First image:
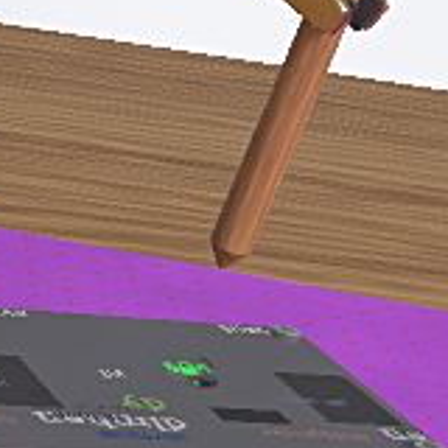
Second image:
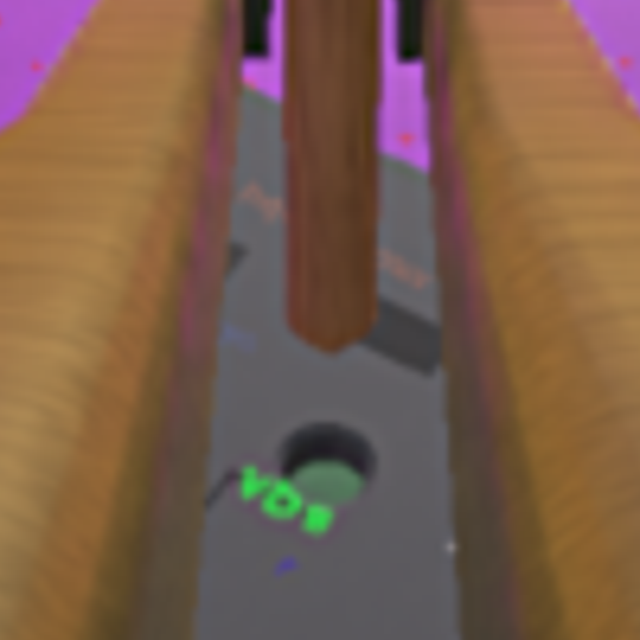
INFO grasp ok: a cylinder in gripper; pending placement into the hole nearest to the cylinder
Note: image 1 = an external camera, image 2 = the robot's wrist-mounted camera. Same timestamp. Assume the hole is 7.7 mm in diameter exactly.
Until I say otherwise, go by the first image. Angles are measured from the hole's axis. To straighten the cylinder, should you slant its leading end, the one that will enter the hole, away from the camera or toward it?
toward
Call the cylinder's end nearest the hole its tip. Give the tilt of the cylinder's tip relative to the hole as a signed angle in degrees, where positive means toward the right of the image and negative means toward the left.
-8°
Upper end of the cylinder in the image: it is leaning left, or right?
right
